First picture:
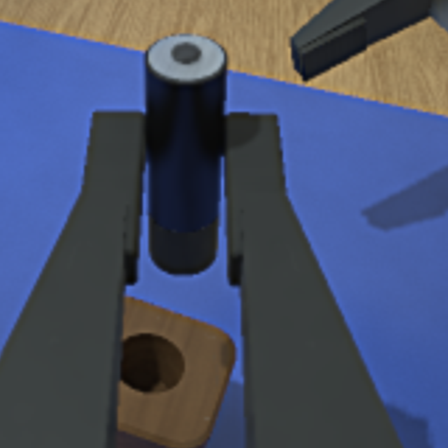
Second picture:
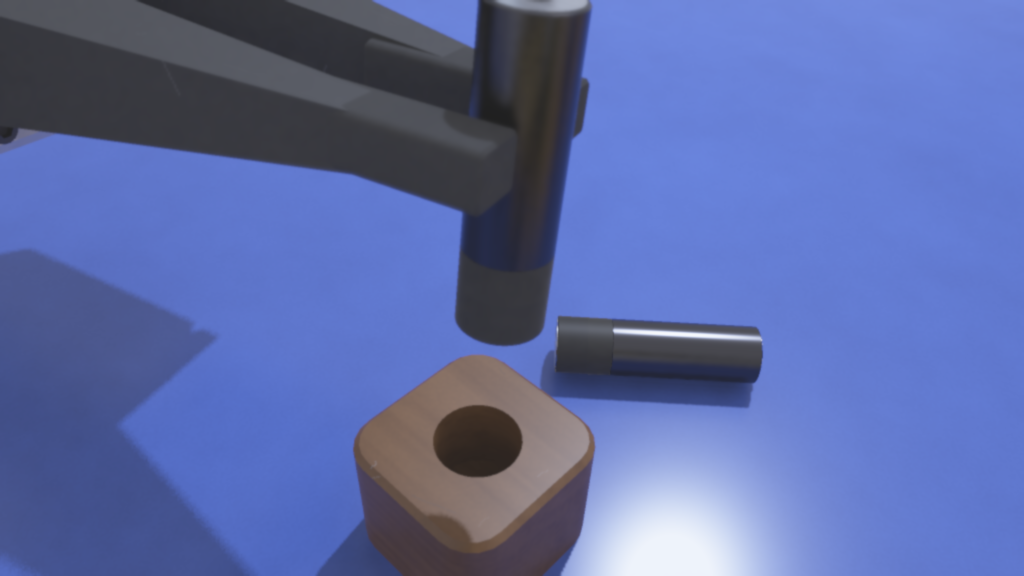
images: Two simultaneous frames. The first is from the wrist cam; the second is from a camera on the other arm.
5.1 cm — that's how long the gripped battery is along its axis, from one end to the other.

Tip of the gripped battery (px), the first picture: x=183, y=251
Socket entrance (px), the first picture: x=149, y=362
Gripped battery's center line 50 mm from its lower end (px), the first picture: x=186, y=56
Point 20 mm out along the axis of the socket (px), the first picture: x=161, y=313
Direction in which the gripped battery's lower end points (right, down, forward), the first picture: [-0.02, 0.81, 0.59]
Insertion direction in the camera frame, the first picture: [-0.18, 0.80, 0.58]
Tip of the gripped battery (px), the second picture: x=499, y=320
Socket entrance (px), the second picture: x=477, y=439
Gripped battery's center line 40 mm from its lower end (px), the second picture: x=527, y=74
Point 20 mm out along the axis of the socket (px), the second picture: x=477, y=369
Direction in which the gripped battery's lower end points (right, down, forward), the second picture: [-0.10, 0.83, 0.55]
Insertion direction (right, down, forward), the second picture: [-0.03, 0.74, 0.67]
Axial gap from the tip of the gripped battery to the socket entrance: 36.0 mm
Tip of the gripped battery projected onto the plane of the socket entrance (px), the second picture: x=496, y=456
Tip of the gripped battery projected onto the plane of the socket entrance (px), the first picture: x=157, y=346
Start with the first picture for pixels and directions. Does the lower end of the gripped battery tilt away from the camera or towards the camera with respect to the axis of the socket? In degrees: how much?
Away, 2 degrees
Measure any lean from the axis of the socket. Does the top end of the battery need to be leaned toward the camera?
No
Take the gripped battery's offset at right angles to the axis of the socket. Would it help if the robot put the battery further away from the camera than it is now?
No
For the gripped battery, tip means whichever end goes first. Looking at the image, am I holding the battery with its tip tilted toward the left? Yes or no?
No
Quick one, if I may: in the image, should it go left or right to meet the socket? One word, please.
left
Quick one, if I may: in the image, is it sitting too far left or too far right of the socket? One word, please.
right
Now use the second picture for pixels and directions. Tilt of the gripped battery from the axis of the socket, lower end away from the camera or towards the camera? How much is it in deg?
Towards, 8 degrees
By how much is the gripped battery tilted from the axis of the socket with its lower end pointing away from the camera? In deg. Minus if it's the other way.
-8
